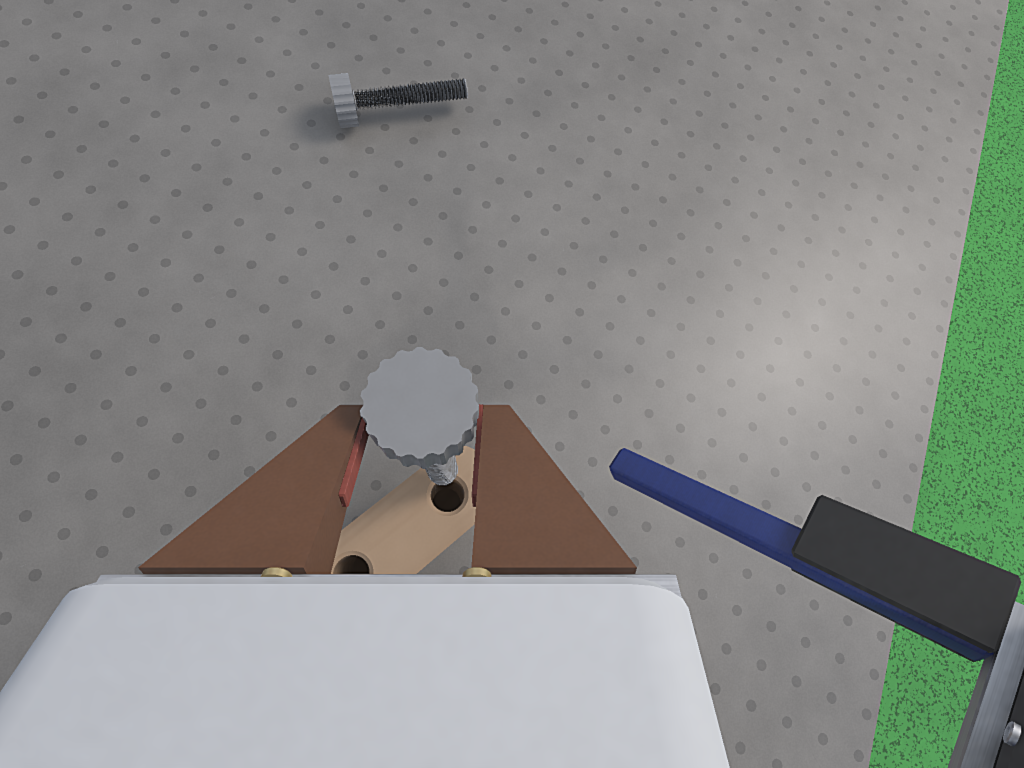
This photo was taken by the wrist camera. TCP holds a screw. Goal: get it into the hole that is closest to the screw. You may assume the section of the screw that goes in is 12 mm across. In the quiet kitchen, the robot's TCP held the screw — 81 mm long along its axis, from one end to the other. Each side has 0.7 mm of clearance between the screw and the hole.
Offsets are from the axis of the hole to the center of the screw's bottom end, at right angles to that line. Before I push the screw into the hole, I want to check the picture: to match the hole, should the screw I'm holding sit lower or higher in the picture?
lower
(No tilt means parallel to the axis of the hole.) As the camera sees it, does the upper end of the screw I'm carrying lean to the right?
No
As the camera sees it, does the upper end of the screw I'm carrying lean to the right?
No
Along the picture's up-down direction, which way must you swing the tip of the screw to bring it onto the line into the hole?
Upward
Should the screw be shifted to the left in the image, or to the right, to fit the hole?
It should be shifted to the right.
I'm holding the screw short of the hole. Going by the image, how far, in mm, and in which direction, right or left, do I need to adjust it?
2.3 mm, right
